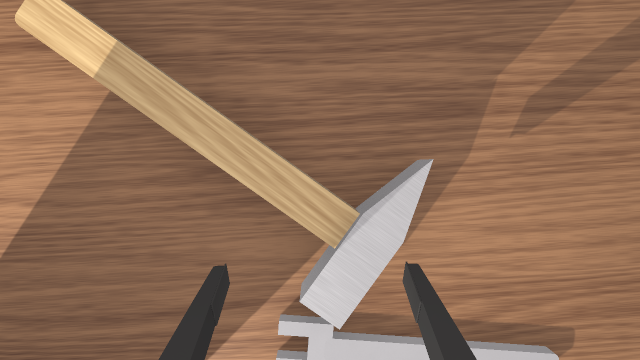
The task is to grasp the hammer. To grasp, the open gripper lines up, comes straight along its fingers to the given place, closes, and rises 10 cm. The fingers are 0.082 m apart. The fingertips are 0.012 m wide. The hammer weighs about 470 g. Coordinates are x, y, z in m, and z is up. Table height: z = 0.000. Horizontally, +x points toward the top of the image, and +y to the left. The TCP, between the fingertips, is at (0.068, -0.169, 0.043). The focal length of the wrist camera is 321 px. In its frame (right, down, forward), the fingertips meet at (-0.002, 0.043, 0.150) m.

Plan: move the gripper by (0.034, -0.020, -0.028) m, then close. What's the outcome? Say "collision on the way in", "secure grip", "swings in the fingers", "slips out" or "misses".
collision on the way in

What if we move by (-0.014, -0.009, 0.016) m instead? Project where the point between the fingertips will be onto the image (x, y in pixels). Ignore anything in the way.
(337, 318)

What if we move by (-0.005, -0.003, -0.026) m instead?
(321, 265)

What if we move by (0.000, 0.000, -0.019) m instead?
(316, 260)

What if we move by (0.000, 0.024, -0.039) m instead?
(274, 250)

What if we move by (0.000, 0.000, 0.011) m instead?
(316, 281)

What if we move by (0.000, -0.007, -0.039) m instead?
(327, 250)

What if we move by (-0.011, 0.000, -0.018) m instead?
(316, 281)
